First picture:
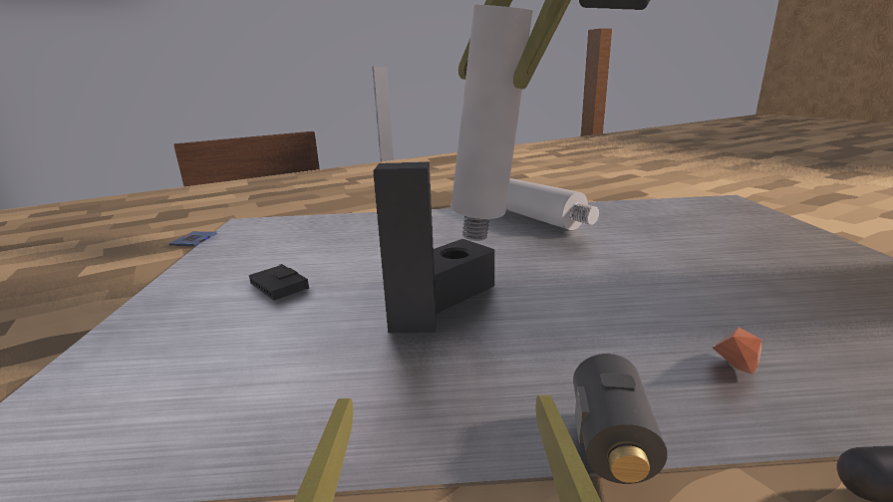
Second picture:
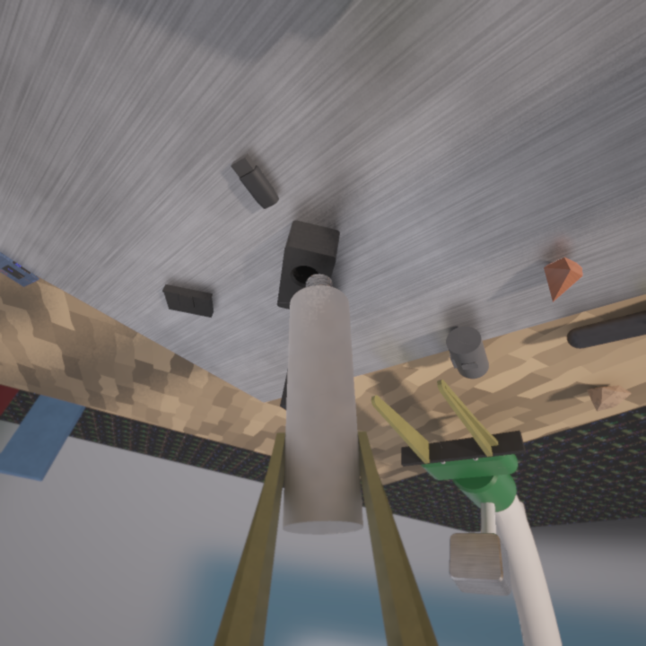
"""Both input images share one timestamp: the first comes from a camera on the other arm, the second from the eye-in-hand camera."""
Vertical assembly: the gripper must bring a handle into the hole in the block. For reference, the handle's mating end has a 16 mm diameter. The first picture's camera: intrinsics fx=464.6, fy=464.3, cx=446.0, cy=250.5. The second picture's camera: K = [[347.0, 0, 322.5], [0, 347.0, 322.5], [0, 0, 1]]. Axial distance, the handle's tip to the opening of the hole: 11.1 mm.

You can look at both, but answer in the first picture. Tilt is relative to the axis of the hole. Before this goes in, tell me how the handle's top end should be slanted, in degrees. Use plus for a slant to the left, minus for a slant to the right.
+7°

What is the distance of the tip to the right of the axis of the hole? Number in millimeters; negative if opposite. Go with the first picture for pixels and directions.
12

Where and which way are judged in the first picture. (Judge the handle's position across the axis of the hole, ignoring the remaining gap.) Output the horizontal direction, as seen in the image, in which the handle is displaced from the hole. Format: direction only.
right

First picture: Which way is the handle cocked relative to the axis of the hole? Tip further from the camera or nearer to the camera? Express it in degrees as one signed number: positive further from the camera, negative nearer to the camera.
4

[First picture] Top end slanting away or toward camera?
toward

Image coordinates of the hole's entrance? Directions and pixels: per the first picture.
[455, 252]

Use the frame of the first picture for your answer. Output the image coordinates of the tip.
[474, 236]

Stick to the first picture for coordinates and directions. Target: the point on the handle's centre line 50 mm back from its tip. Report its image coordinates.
[484, 157]

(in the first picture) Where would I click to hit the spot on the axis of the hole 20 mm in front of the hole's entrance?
[454, 223]

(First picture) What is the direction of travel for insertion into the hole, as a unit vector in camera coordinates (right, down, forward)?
[0.03, 0.93, 0.37]

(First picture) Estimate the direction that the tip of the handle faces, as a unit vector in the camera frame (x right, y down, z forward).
[-0.09, 0.90, 0.43]

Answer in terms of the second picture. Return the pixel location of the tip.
[319, 283]

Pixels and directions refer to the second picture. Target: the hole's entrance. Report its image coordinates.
[305, 277]

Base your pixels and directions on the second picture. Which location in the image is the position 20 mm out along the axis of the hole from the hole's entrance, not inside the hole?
[300, 300]

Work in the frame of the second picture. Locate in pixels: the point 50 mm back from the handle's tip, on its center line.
[320, 353]

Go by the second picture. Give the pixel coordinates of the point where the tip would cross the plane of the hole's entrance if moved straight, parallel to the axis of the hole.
[321, 270]

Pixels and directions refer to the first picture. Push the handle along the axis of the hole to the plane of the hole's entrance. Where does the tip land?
[474, 252]
